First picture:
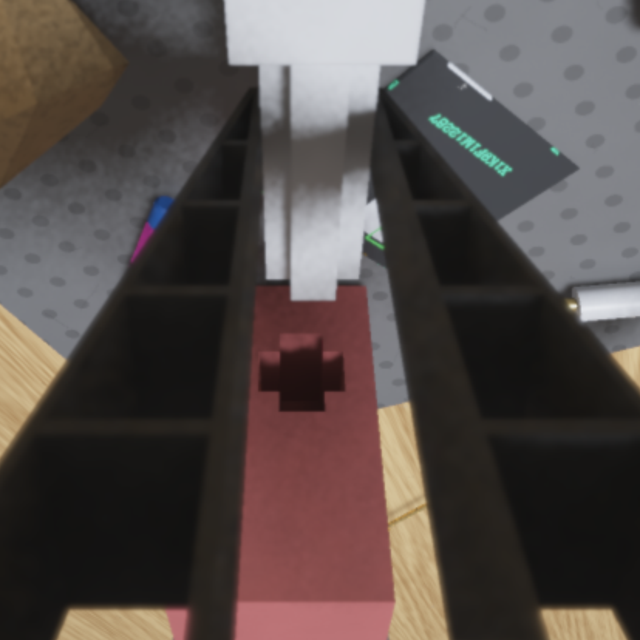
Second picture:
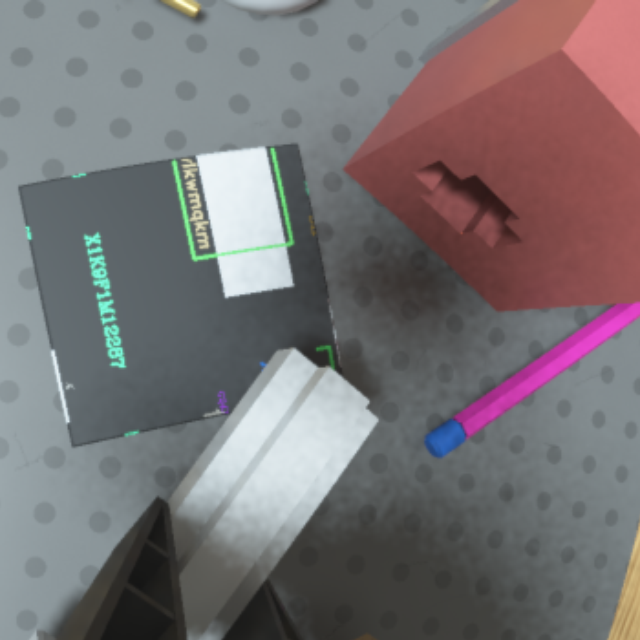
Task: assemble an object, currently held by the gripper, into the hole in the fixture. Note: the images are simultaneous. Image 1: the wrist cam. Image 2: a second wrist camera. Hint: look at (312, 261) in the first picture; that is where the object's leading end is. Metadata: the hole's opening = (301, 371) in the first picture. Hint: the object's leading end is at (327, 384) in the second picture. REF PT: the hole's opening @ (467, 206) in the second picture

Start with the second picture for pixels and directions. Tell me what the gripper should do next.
Tilt the object's rear end 2 degrees to the far side, pivoting on its tip. Move the object 1.8 mm right and 1.7 mm to the far side. Then guide it straight in.
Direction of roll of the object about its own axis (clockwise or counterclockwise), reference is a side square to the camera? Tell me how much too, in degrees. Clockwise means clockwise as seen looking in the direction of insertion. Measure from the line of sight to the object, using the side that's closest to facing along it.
Clockwise, 17 degrees
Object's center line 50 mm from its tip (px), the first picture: (316, 116)
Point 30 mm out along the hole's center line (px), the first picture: (302, 310)
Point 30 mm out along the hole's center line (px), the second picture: (393, 309)
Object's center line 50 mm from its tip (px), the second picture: (182, 586)
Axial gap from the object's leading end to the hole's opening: 51.9 mm
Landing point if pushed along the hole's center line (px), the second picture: (462, 198)
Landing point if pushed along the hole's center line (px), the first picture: (309, 374)
